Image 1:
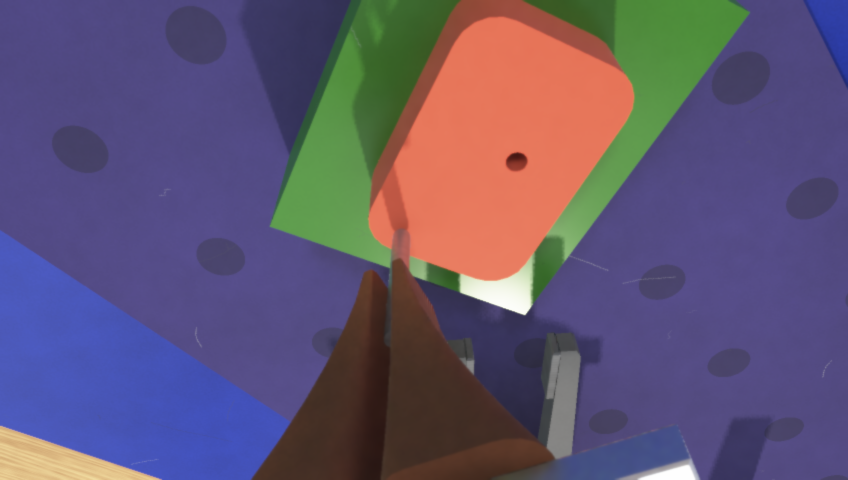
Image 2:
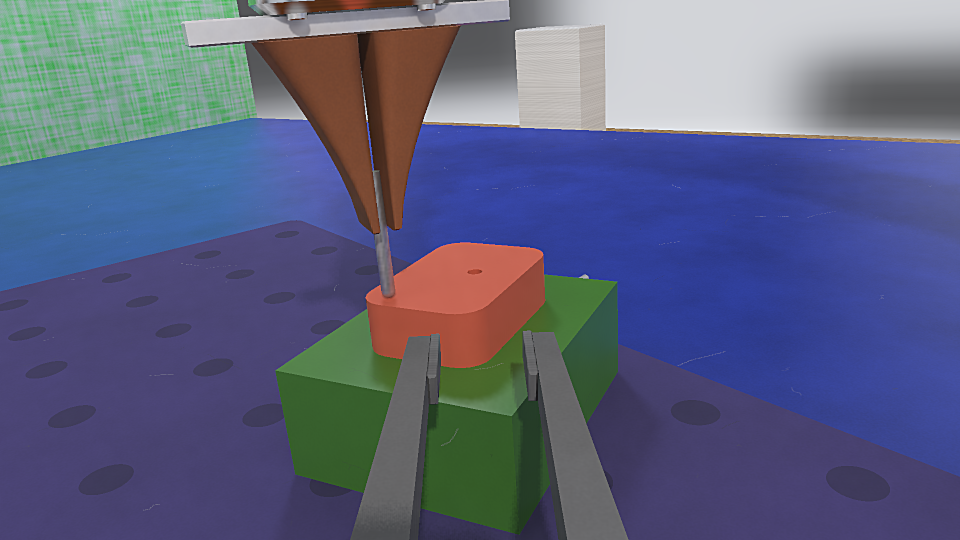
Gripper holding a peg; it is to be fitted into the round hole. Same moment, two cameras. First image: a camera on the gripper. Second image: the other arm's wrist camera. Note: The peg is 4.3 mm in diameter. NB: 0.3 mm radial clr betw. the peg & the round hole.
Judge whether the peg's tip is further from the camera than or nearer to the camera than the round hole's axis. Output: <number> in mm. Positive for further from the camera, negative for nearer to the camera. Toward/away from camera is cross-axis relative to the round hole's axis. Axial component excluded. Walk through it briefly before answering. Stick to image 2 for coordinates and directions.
Image 2: leading end at (389, 297), round hole at (474, 271)
Image 1: leading end at (401, 232), round hole at (516, 162)
Let g be the gap along the axis, d the offset away from image 2's camera, and s the offset to the right in image 2
s ≈ -27.6 mm
In image 2 it looks -5.8 mm out along the axis: 0.94 g + 0.34 d + 0.02 s = -5.8
In image 1 it looks 9.4 mm out along the axis: 0.52 g - 0.84 d + 0.15 s = 9.4
Solving: g = 0.2 mm, d = -16.0 mm
So: -16.0
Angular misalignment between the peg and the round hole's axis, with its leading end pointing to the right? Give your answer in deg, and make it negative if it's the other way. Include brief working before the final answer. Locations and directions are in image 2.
Leading end at (389, 297)
10 mm back along its center line: (385, 265)
If it were straight, that would be at (385, 266)
The difference has a component of 0.5 px to the left
At about 3.36 px/mm, that's 0.5 / 3.36 = 0.1 mm
Its tail end leans asin(0.1 / 10) = 1° that way, so its leading end points to the right
So: 1
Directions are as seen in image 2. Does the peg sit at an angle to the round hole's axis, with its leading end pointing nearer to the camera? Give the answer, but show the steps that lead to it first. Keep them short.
Leading end at (389, 297)
10 mm back along its center line: (385, 265)
If it were straight, that would be at (385, 266)
The difference has a component of 0.9 px further from the camera
At about 1.1 px/mm, that's 0.9 / 1.1 = 0.8 mm
Its tail end leans asin(0.8 / 10) = 5° that way, so its leading end points nearer to the camera
So: Yes
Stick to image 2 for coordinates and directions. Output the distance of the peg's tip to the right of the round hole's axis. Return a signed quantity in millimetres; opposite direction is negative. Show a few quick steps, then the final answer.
Leading end at (389, 297), round hole at (474, 271)
Gap along the axis ≈ 0.2 mm
Pushed straight in, it lands at (389, 298)
Its miss has a component of 87.6 px to the left
Scale that way ≈ 3.18 px/mm
Offset = 87.6 / 3.18 = 27.5 mm
So: -27.5
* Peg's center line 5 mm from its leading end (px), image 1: (401, 244)
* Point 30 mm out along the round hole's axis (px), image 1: (536, 244)
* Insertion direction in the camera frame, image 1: [-0.02, -0.60, 0.80]
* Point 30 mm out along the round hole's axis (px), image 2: (467, 181)
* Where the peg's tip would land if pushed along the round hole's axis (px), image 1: (401, 232)
